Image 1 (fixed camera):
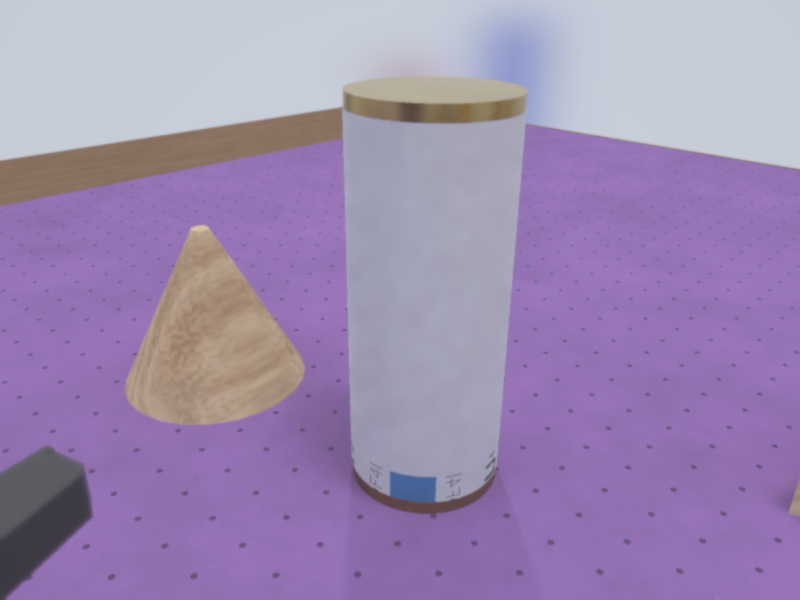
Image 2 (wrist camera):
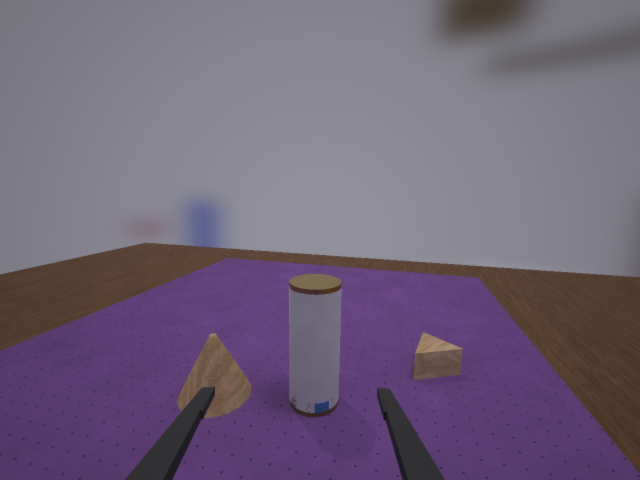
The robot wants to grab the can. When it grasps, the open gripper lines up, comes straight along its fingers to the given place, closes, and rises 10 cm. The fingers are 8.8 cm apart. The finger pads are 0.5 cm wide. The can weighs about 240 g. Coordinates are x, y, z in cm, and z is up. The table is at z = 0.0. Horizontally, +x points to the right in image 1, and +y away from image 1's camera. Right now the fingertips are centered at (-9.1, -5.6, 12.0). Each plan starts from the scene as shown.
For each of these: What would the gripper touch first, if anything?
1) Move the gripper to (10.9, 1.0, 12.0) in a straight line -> Nothing
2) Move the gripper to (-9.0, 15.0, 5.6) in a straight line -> Nothing
